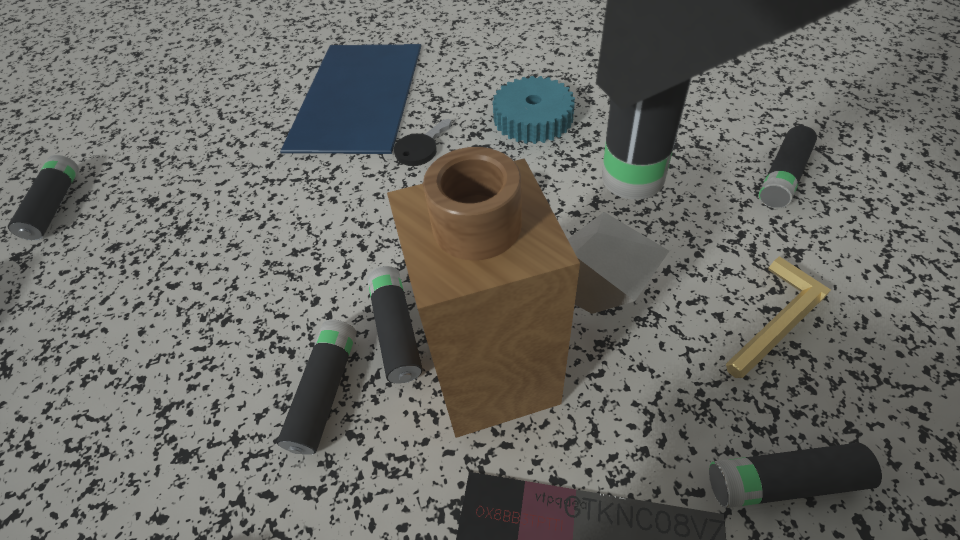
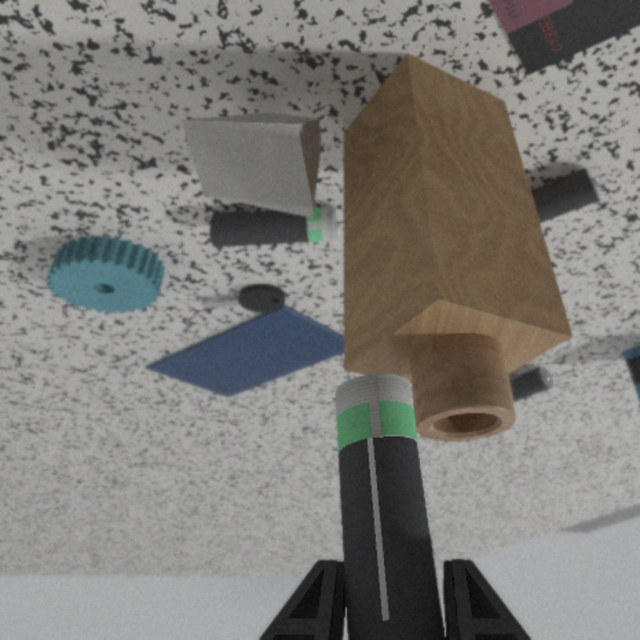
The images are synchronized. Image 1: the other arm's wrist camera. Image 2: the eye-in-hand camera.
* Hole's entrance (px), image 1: (471, 178)
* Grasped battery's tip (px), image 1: (633, 177)
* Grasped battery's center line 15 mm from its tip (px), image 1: (642, 127)
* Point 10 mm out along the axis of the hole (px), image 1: (468, 145)
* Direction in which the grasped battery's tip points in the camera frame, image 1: [0.09, 0.57, 0.82]
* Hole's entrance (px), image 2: (465, 425)
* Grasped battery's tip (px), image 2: (372, 387)
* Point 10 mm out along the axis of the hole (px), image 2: (472, 473)
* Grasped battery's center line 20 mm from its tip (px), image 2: (384, 508)
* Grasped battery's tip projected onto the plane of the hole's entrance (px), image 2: (372, 377)
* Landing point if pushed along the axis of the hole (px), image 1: (631, 183)
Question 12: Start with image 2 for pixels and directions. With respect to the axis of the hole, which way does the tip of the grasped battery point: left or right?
Left
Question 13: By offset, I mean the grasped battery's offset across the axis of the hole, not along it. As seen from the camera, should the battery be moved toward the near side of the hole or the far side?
far
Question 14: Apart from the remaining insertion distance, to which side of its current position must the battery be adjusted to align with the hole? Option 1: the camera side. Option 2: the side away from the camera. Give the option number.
2
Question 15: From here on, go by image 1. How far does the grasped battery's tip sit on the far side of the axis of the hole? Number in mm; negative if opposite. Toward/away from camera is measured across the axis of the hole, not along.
0.0
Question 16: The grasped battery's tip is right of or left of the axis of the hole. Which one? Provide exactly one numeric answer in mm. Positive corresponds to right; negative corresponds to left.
+38.0
